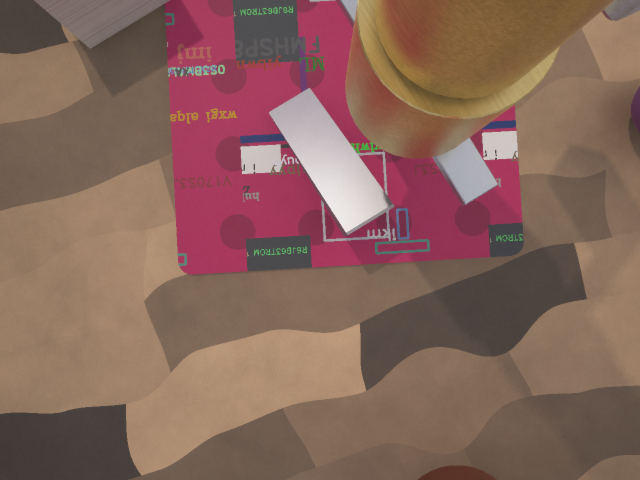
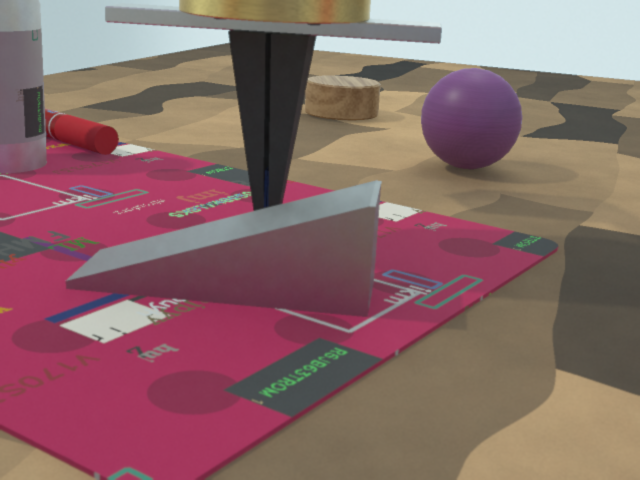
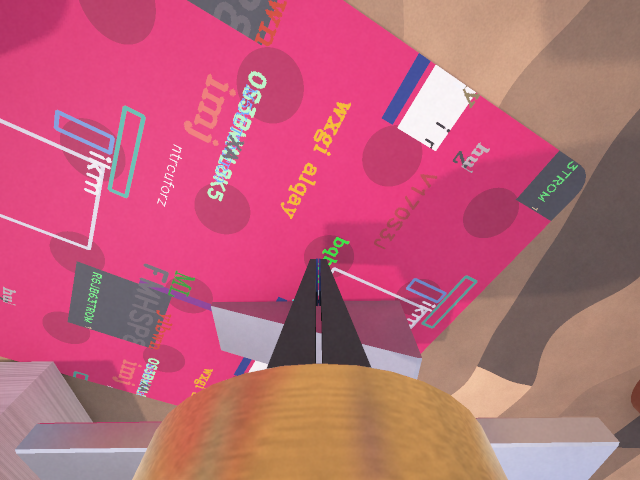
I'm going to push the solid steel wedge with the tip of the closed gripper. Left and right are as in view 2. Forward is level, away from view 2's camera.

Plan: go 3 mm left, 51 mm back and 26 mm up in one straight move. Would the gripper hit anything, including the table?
Yes.
